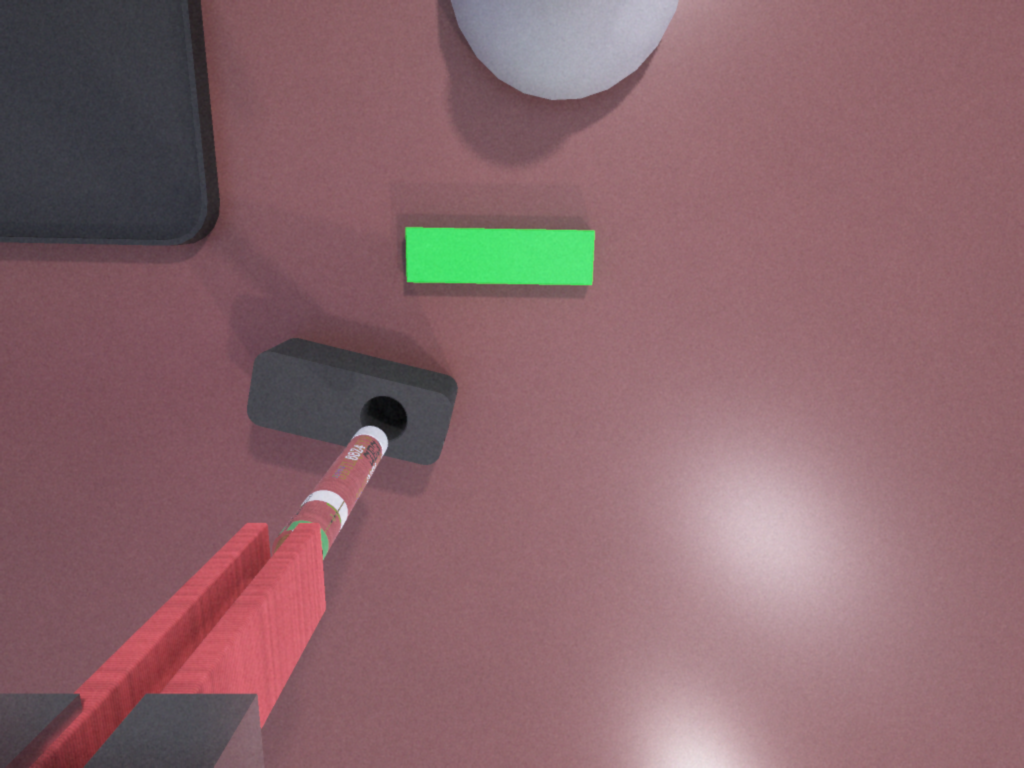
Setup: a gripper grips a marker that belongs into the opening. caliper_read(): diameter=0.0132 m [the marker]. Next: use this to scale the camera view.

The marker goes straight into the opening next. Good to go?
Yes. It's lined up and straight, so guide it straight in.

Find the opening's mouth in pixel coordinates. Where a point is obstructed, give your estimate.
(383, 418)

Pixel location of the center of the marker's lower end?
(371, 441)

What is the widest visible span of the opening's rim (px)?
48 px

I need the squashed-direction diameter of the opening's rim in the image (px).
44 px

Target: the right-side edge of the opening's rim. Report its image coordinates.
(406, 418)

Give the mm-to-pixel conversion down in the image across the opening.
2.2

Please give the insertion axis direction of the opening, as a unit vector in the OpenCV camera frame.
[0.00, -0.25, 0.97]

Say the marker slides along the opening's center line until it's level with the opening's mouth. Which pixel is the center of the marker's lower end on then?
(386, 418)

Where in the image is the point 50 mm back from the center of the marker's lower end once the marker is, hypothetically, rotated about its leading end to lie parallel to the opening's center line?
(335, 495)
